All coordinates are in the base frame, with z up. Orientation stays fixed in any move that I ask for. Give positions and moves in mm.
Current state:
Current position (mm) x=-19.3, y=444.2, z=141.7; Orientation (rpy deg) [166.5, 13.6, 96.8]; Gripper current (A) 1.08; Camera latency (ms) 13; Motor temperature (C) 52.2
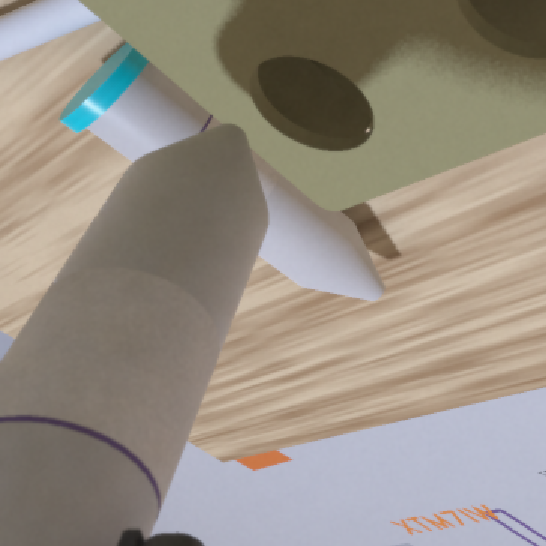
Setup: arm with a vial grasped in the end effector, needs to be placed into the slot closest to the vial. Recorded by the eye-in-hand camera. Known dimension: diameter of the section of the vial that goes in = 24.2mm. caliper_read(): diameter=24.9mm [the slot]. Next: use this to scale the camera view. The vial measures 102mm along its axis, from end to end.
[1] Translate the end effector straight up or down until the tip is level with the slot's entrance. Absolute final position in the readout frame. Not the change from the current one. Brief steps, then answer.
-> Now at x=-19.3, y=444.2, z=141.7
Move by x=0.0, y=0.0, z=-12.0
x: -19.3 + 0.0 = -19.3
y: 444.2 + 0.0 = 444.2
z: 141.7 - 12.0 = 129.7
Final answer: x=-19.3, y=444.2, z=129.7
